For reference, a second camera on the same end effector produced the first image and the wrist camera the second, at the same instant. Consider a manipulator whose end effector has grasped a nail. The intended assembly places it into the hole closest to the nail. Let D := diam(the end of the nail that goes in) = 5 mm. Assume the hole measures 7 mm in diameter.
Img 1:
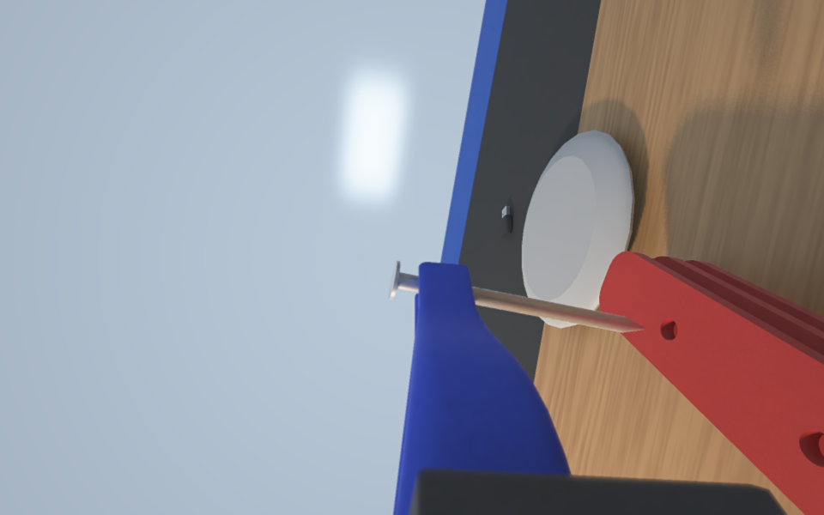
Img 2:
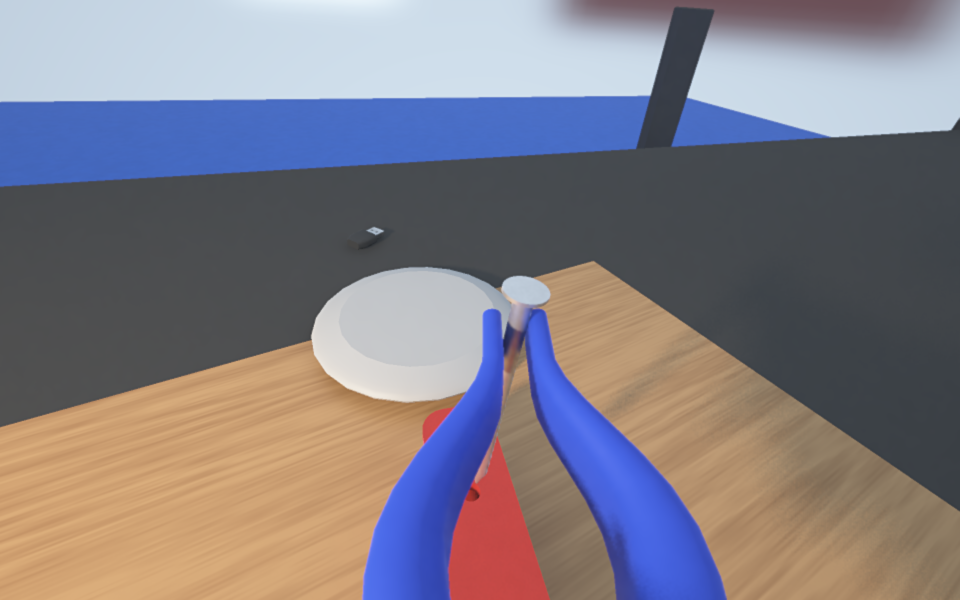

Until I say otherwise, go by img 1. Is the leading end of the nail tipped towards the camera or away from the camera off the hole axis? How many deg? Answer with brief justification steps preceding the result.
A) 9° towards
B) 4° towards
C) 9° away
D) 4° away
Leading end at [644, 328]
50 mm back along its center line: [494, 299]
If it were straight, that would be at [489, 309]
The difference has a component of 3.4 px towards the camera
At about 1.08 px/mm, that's 3.4 / 1.08 = 3.1 mm
Its back end leans asin(3.1 / 50) = 4° that way, so its leading end points away from the camera
Answer: D

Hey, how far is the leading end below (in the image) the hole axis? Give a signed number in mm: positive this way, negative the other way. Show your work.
Leading end at [644, 328], hole at [668, 329]
Gap along the axis ≈ 10.8 mm
Pushed straight in, it lands at [676, 332]
Its miss has a component of 1.8 px down in the image
Scale that way ≈ 3.15 px/mm
Offset = 1.8 / 3.15 = 0.6 mm
Answer: 0.6

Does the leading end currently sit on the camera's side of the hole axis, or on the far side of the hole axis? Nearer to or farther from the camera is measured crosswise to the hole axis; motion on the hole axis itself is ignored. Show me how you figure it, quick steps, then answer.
Img 1: leading end at [644, 328], hole at [668, 329]
Img 2: leading end at [476, 482], hole at [470, 492]
Let g be the gap along the axis, d the offset away from img 1's camera, and s the offset downward in img 1
s ≈ 0.6 mm
In img 1 it looks 6.2 mm out along the axis: 0.75 g + 0.66 d = 6.2
In img 2 it looks 1.6 mm across the axis (right is positive): -0.71 d - 0.7 s = 1.6
Solving: g = 10.8 mm, d = -2.8 mm
Answer: camera's side

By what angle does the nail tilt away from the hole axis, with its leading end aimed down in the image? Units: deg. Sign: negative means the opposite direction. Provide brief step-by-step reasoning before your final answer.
Leading end at [644, 328]
50 mm back along its center line: [494, 299]
If it were straight, that would be at [489, 309]
The difference has a component of 10.8 px up in the image
At about 3.37 px/mm, that's 10.8 / 3.37 = 3.2 mm
Its back end leans asin(3.2 / 50) = 4° that way, so its leading end points down in the image
Answer: 4
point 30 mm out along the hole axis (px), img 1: [581, 319]
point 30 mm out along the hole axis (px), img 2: [475, 441]
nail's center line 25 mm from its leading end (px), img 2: [488, 438]
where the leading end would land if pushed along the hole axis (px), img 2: [475, 499]

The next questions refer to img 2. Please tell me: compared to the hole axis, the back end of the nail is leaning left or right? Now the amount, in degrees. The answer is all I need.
right, 5°

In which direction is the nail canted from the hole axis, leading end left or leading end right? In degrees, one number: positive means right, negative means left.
-5
